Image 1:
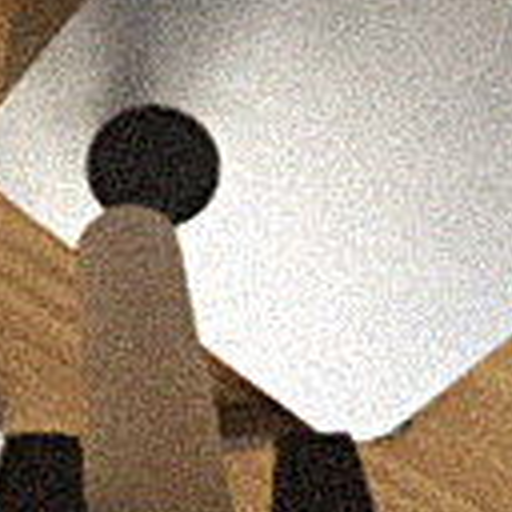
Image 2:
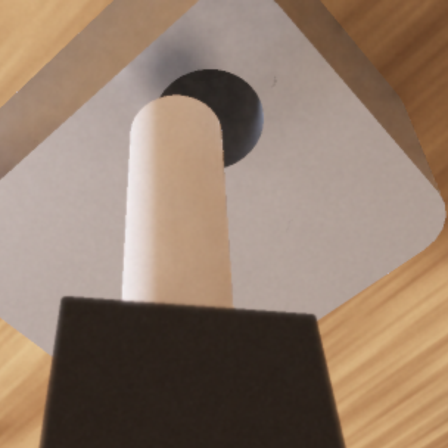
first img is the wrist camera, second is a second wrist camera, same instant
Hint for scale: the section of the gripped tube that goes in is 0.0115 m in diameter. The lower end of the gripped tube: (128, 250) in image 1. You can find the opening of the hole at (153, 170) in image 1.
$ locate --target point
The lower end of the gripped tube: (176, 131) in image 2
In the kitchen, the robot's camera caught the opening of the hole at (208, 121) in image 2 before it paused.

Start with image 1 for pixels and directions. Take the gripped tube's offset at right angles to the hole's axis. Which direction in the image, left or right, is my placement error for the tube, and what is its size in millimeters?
Left, 2.4 mm
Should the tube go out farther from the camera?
No
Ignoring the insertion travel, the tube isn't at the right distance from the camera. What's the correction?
Bring it closer to the camera.
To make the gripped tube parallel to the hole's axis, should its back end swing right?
No
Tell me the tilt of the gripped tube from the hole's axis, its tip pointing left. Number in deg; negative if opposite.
+5.0
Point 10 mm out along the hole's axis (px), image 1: (152, 214)
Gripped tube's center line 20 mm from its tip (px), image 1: (141, 356)
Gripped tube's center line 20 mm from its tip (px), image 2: (176, 229)
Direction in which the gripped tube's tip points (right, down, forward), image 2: [-0.01, -0.71, 0.70]
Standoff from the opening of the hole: 8.9 mm
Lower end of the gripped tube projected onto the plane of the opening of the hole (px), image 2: (175, 100)
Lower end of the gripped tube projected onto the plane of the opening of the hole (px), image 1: (130, 210)
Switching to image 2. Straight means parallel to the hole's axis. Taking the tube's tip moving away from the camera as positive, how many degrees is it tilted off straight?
-5.0°
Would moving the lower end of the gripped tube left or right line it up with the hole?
Right
